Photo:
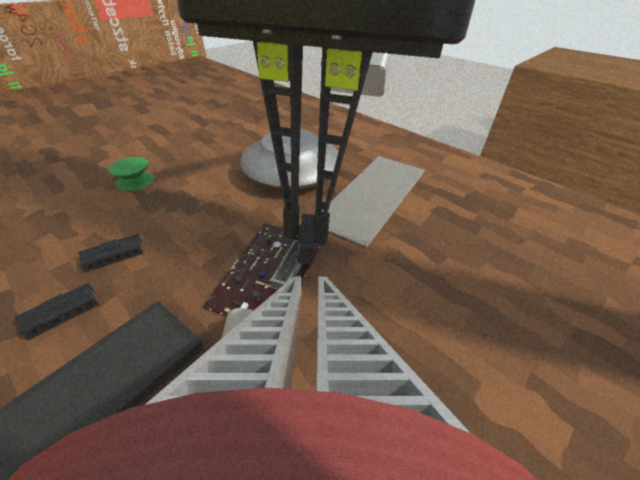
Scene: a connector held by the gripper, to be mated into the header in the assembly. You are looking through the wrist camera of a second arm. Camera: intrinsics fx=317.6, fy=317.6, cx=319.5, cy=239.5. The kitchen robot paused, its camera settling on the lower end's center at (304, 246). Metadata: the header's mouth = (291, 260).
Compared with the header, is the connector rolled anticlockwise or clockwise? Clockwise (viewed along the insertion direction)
anticlockwise

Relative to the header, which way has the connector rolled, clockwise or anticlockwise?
anticlockwise

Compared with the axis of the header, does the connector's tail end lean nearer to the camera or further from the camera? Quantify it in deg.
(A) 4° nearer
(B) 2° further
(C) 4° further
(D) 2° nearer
C

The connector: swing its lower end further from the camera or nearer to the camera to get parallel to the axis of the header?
further

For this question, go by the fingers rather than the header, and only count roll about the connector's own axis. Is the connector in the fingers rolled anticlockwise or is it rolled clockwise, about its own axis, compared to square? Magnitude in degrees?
anticlockwise, 20°

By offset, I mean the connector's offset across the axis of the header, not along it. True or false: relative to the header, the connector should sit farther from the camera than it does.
False

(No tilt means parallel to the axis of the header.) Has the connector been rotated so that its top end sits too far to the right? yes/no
yes

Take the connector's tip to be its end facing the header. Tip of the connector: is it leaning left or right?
Left.

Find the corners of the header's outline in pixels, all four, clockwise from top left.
(295, 241), (306, 244), (285, 282), (273, 278)

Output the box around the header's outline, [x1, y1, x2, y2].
[273, 241, 306, 282]

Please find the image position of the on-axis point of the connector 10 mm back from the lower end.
(306, 235)

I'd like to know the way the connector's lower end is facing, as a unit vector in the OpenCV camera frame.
[-0.15, 0.78, 0.60]

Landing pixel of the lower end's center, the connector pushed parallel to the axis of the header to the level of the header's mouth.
(304, 250)
